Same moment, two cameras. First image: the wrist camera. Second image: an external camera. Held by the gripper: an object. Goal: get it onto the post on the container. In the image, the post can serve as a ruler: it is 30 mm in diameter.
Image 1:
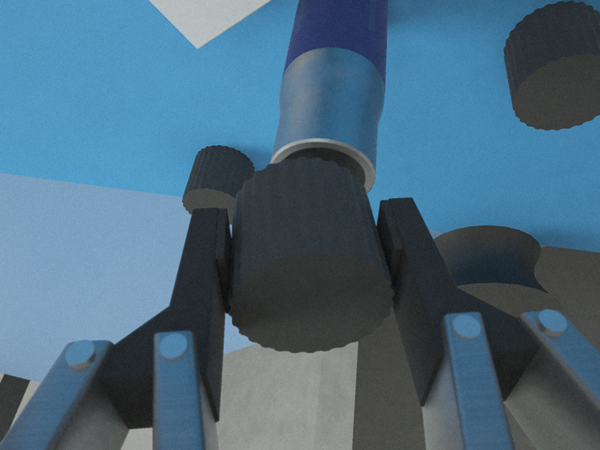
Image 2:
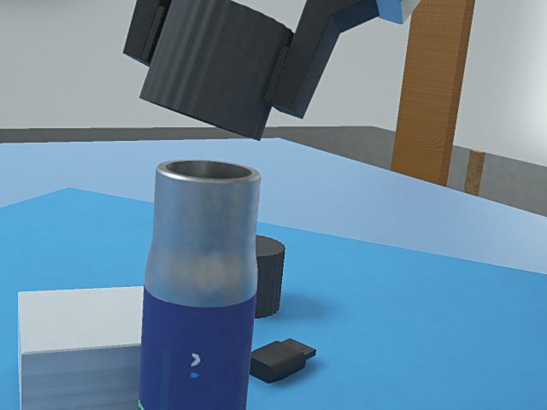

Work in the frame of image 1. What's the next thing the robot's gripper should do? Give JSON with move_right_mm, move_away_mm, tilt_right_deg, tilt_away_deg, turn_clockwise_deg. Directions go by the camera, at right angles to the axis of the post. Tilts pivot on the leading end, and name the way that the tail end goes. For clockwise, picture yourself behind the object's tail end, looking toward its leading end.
{"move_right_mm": 4.2, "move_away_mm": 0.9, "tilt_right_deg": -10, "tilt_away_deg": 14, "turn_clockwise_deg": 0}

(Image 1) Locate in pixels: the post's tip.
(321, 177)

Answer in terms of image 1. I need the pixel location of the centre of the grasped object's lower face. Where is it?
(301, 212)

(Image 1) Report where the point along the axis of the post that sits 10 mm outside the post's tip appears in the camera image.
(318, 206)

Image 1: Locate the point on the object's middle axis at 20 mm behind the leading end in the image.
(307, 270)

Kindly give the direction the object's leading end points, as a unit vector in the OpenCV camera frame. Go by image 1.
[-0.07, -0.69, 0.72]

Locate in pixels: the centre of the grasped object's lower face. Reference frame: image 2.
(200, 119)

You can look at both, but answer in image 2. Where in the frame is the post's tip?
(209, 169)

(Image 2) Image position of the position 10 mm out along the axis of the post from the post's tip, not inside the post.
(211, 134)

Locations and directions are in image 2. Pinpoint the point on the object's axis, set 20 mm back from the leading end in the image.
(223, 52)

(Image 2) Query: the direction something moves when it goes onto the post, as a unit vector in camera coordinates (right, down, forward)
[-0.09, 0.97, 0.24]

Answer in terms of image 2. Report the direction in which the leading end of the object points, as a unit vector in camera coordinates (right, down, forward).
[-0.33, 0.94, 0.06]

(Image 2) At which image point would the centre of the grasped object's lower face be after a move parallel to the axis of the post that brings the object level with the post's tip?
(197, 166)

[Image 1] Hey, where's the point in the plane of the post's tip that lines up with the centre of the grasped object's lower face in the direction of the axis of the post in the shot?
(307, 173)

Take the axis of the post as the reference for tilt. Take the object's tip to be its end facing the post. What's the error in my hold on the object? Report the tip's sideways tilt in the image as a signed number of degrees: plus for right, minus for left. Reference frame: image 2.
-15.2°

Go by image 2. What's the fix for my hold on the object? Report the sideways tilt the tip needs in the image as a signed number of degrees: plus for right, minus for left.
15.2°
